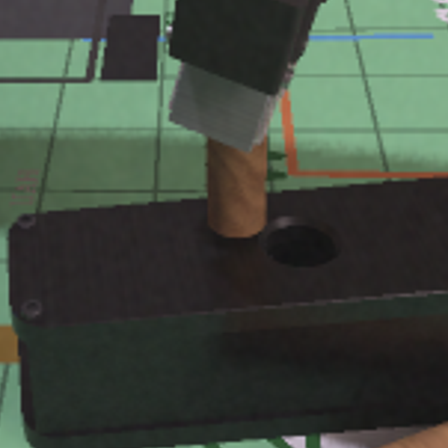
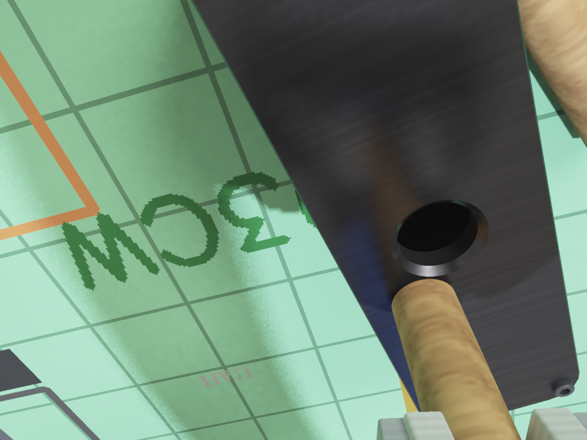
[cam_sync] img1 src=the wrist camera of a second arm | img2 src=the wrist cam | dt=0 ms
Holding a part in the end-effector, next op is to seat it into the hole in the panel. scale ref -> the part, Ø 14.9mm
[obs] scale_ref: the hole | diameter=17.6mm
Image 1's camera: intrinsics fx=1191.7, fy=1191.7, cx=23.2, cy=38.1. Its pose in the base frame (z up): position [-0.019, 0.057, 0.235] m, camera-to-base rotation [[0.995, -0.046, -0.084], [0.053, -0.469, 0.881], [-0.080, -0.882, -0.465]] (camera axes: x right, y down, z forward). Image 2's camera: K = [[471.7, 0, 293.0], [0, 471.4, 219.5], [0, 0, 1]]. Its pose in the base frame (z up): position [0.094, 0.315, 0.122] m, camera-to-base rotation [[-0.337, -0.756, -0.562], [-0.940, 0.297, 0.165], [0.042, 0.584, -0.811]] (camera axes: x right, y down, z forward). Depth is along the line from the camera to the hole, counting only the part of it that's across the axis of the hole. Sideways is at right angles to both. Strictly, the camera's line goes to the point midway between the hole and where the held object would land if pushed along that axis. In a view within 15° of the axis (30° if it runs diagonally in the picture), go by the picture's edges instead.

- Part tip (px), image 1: (236, 222)
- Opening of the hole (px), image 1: (300, 240)
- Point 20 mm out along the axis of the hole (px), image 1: (302, 175)
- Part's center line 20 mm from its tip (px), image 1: (236, 158)
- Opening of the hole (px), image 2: (439, 240)
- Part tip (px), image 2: (422, 299)
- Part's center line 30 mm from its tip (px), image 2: (465, 418)
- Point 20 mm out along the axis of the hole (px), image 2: (471, 308)
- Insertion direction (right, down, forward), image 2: [-0.04, -0.58, 0.81]
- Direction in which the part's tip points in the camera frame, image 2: [-0.04, -0.58, 0.81]
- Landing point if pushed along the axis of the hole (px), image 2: (421, 296)
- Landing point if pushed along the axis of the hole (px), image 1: (236, 226)

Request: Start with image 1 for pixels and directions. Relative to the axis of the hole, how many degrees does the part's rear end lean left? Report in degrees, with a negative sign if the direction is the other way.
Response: 0

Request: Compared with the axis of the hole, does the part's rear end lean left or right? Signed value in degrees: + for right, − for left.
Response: 0

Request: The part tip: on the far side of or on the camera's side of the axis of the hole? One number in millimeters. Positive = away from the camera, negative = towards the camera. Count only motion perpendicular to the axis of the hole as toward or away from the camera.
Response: +5

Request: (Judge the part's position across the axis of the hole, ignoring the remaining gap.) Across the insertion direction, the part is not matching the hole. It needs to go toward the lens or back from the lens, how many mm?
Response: Toward the lens, 5 mm.

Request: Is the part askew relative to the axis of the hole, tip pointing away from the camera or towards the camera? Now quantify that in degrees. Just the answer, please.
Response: 0°
